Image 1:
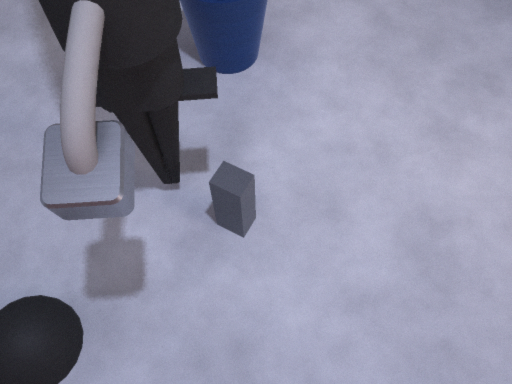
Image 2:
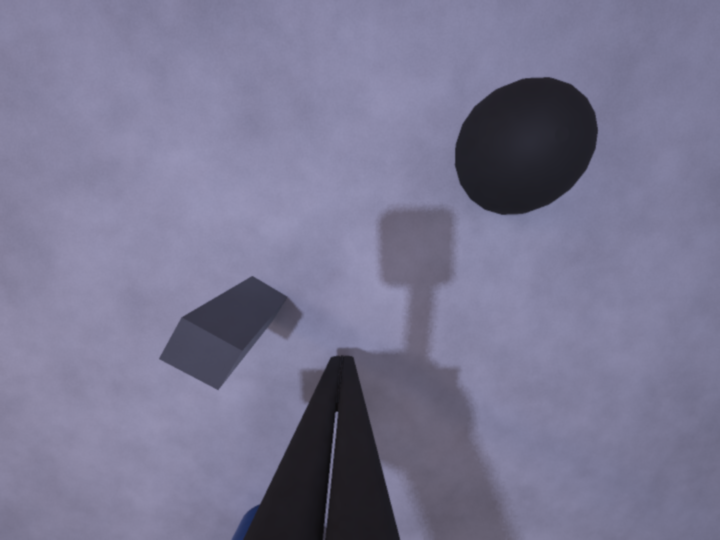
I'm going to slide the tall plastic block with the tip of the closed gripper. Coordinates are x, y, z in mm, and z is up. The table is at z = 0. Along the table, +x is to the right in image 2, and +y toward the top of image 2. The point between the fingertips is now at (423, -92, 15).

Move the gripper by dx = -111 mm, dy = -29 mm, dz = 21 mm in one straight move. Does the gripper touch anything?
No.
